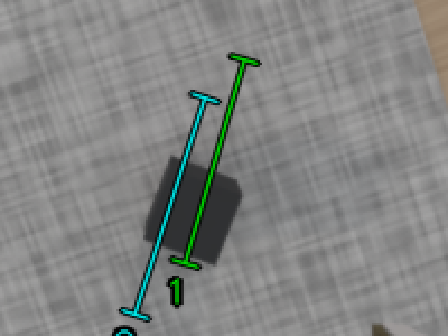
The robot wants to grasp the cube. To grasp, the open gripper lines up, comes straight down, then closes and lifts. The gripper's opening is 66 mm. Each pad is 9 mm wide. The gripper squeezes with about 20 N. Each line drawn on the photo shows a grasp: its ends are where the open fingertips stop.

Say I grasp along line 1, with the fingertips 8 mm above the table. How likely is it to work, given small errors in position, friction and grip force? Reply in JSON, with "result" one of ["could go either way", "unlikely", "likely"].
{"result": "likely"}
